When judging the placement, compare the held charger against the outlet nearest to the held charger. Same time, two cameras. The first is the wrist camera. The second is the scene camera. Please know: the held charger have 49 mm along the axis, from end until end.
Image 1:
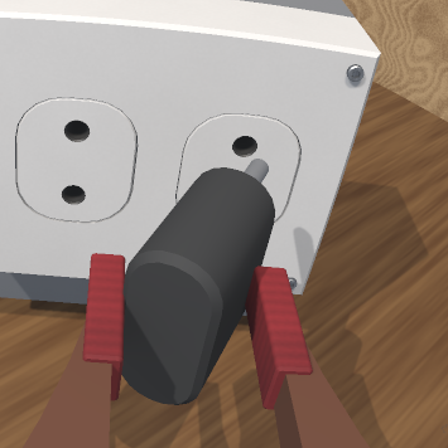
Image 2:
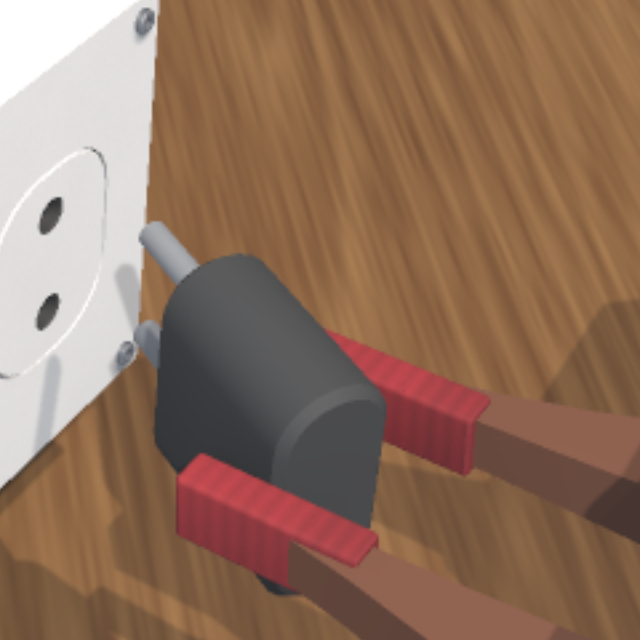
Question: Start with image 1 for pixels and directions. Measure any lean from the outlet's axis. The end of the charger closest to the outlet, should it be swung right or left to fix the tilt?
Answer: It should be swung left.
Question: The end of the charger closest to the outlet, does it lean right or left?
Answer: It leans right.
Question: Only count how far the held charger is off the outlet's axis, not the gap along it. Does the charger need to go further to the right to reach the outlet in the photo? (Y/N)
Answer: N
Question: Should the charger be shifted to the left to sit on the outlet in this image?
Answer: Yes
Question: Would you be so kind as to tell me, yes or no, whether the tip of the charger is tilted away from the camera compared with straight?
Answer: Yes
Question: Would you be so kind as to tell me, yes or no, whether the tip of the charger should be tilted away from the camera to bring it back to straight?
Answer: No
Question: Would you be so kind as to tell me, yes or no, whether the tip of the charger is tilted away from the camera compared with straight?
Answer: Yes
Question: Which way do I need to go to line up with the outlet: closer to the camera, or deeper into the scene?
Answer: Deeper into the scene.
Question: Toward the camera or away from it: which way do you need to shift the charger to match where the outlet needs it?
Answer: Away
